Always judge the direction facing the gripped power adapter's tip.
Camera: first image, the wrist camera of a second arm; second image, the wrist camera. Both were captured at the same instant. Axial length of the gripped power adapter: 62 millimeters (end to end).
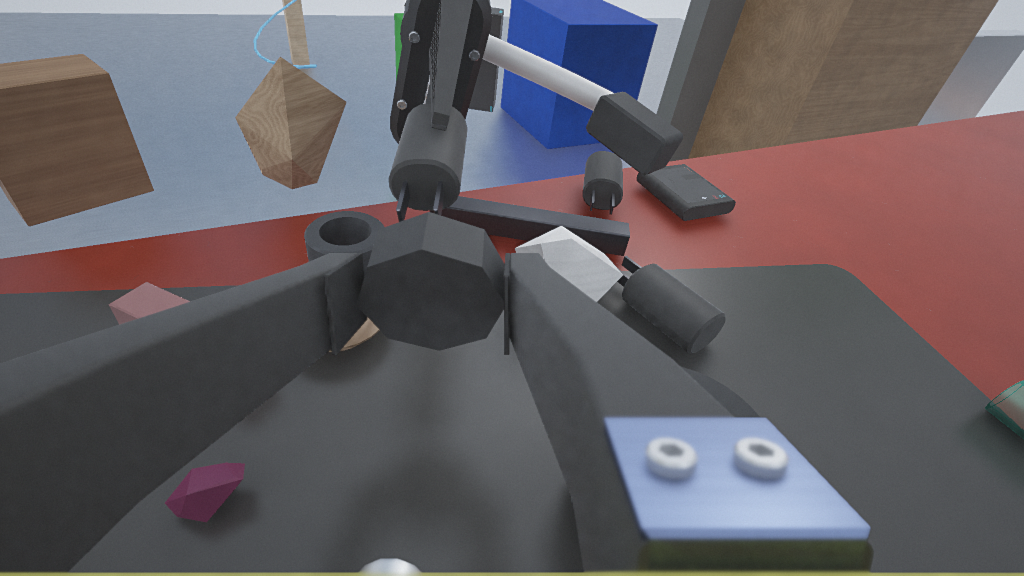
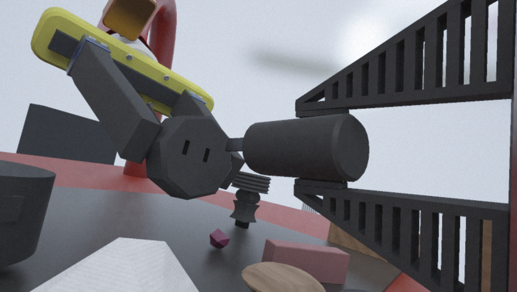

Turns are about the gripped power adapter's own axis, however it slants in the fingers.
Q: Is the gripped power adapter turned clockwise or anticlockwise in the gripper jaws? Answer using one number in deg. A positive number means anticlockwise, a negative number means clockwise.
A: 19

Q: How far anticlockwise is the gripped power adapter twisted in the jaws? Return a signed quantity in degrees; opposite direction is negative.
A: 19
